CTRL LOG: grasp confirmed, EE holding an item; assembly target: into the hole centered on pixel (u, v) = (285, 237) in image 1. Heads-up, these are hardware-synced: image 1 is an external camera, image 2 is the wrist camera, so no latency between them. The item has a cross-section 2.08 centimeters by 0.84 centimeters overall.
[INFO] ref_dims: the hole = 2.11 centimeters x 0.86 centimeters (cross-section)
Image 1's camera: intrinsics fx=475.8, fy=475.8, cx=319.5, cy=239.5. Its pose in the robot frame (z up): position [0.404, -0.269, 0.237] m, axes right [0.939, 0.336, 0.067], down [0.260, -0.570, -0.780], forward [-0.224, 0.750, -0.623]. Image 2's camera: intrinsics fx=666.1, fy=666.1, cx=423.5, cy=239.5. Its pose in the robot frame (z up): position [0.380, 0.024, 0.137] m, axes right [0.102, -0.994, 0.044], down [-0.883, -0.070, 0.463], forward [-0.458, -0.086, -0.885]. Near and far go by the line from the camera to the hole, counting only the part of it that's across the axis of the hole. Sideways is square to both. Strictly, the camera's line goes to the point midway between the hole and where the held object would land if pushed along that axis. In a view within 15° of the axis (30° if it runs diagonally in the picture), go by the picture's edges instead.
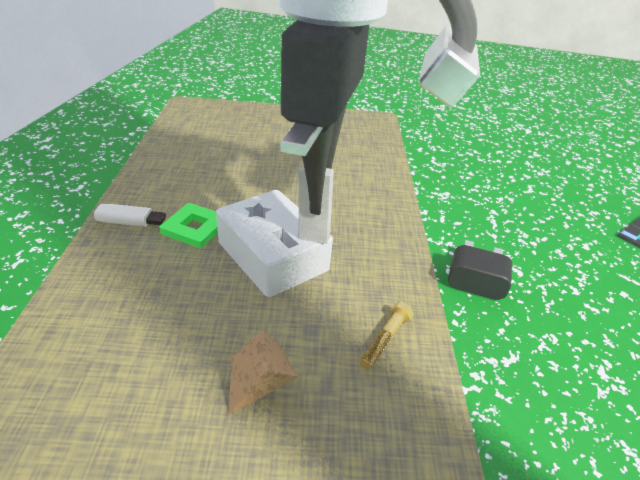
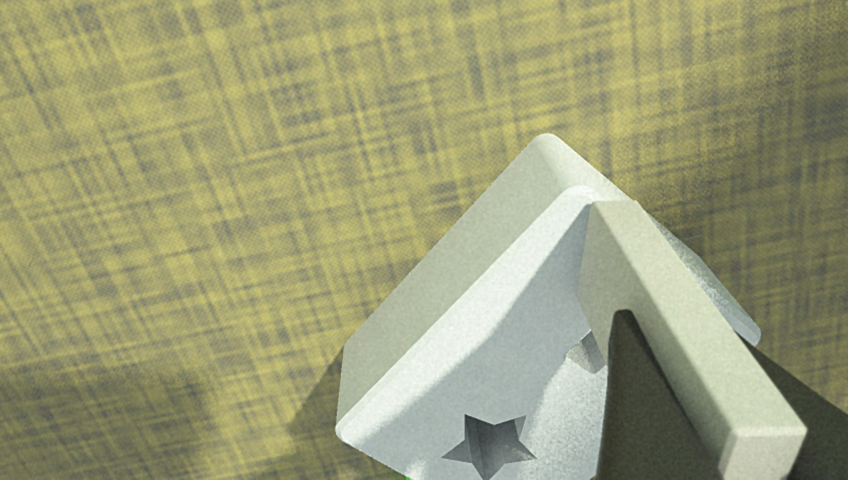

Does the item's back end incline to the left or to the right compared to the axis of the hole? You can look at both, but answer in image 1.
left
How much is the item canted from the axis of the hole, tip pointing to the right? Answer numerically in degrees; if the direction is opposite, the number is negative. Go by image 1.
+2
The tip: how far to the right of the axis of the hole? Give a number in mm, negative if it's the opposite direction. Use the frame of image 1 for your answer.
+20.1
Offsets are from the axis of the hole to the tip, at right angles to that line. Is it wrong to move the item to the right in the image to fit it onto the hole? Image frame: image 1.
Yes
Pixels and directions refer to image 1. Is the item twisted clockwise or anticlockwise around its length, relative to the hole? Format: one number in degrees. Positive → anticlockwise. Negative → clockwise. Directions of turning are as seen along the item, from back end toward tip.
+38
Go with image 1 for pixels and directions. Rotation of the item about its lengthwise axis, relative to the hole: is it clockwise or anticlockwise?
anticlockwise
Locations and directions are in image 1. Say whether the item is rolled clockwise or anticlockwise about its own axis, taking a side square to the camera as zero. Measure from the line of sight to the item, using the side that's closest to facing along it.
clockwise
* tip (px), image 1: [314, 238]
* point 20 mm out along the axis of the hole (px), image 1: [286, 214]
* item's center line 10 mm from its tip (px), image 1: [314, 226]
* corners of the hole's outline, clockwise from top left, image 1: [272, 231], [282, 227], [299, 243], [288, 247]
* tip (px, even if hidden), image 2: [605, 249]
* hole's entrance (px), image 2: [617, 333]
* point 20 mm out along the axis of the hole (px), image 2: [652, 402]
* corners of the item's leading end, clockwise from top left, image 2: [593, 202], [633, 201], [615, 293], [578, 294]
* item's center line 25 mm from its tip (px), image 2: [652, 333]
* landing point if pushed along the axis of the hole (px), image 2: [604, 248]
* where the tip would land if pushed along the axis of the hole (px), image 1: [314, 238]
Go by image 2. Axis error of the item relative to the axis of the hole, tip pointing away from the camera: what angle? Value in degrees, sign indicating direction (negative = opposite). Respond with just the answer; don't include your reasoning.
-2
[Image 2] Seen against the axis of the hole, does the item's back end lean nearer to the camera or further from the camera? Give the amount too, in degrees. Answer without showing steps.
further, 2°
